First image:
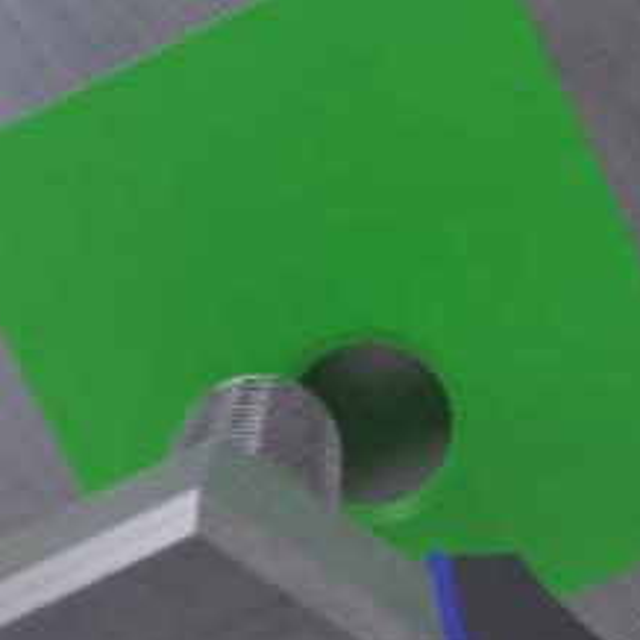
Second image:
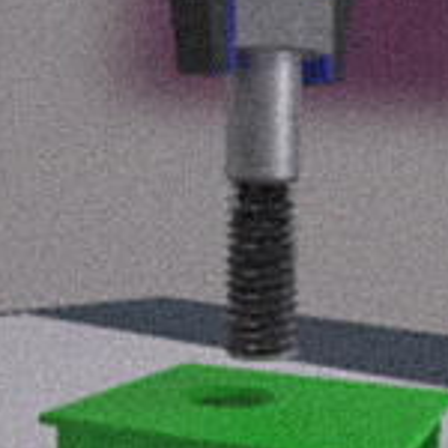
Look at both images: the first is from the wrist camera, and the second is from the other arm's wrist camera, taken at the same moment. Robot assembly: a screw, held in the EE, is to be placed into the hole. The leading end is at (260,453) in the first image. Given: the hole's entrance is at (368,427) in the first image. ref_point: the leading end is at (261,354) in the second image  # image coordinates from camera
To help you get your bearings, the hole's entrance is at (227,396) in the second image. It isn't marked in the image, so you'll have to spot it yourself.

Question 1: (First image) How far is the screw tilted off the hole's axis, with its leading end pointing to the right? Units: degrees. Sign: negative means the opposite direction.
-2
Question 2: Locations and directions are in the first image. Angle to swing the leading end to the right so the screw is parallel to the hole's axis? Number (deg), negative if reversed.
+2
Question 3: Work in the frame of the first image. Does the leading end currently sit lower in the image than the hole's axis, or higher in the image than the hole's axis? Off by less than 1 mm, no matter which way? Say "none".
lower
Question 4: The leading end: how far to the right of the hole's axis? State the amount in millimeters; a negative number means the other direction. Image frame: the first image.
-12.6
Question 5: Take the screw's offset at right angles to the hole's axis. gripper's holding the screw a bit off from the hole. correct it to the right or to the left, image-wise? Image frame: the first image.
to the right
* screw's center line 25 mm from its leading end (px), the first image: (248,503)
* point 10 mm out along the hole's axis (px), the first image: (366,443)
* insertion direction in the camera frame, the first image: [0.02, -0.15, 0.99]
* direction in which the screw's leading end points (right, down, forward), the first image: [-0.02, -0.15, 0.99]
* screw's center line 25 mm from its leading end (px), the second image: (261,259)
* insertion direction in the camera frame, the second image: [-0.04, 0.99, 0.15]
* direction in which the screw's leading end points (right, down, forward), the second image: [-0.01, 0.98, 0.18]
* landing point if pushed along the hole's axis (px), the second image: (260,389)
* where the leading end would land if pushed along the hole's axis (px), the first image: (267,437)
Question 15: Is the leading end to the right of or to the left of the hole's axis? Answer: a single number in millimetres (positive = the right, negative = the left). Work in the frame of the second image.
+8.6
